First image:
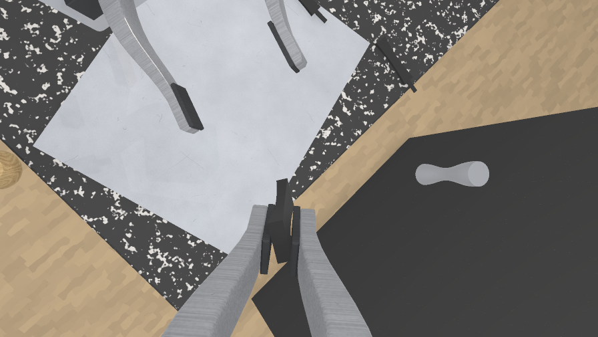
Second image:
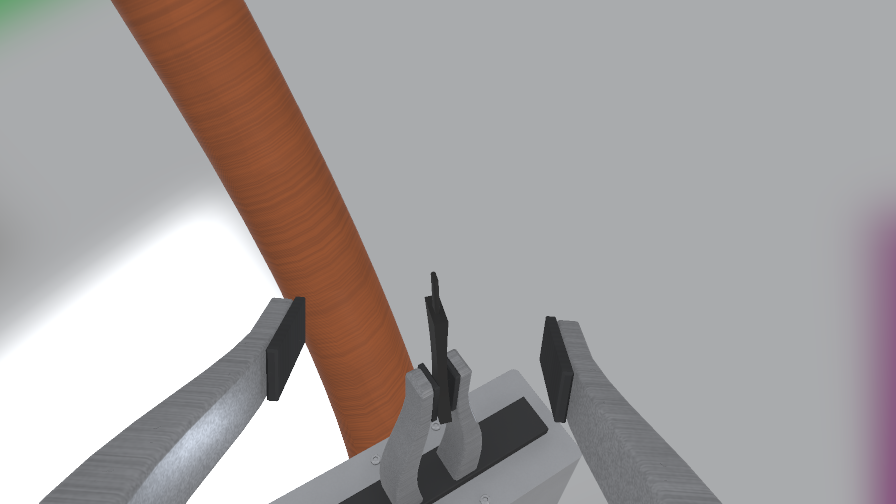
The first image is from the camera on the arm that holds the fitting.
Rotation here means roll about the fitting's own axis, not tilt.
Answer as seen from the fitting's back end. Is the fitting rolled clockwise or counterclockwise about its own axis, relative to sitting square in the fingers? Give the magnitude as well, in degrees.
counterclockwise, 18 degrees

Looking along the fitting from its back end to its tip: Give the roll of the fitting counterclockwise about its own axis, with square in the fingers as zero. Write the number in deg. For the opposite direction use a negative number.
+18
